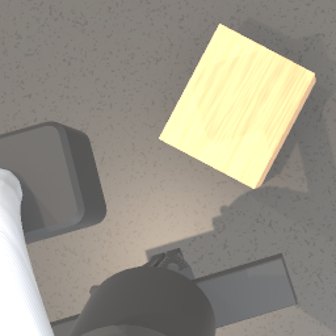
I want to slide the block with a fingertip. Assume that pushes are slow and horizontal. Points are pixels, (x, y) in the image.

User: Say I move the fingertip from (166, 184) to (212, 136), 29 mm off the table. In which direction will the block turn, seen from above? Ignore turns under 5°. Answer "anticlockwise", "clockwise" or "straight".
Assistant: straight
